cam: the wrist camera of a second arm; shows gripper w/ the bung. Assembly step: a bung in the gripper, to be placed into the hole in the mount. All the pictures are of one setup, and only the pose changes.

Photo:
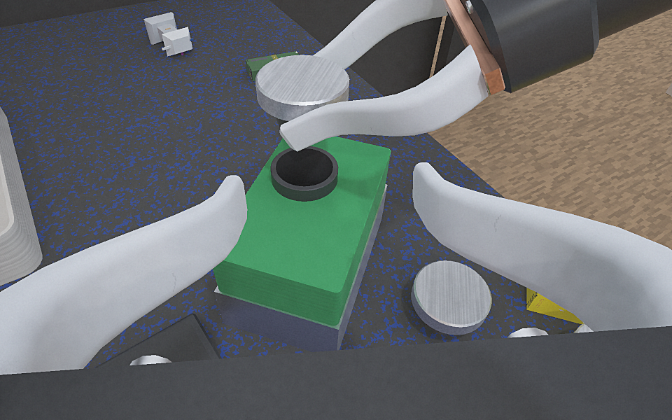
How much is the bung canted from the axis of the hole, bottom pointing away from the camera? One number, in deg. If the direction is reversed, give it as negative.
0

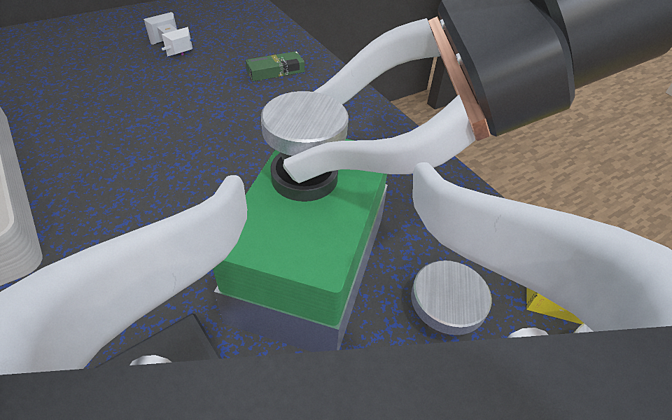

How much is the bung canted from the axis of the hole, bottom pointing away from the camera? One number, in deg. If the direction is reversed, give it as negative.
0

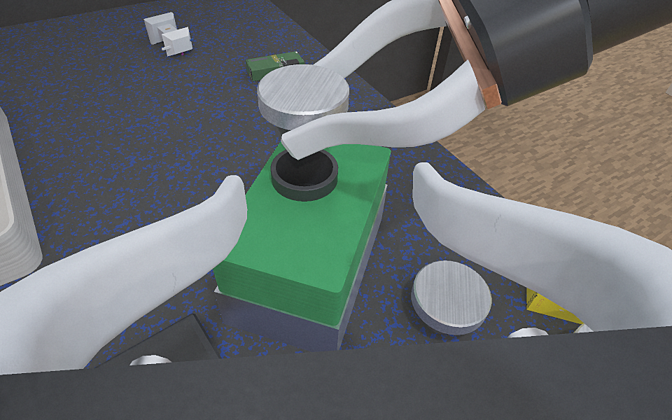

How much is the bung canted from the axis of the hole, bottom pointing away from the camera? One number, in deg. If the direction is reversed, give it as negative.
0

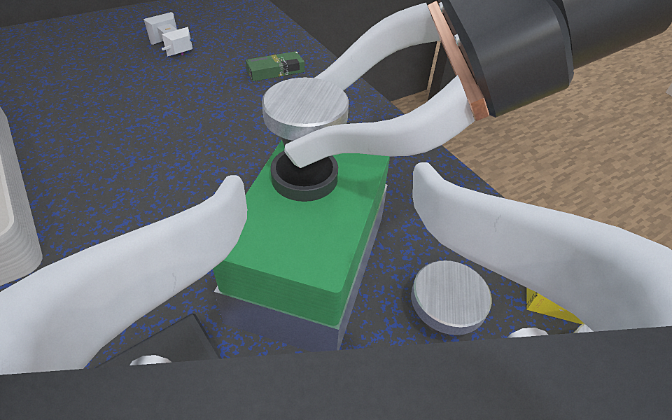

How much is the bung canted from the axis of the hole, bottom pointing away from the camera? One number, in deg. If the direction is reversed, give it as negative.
0
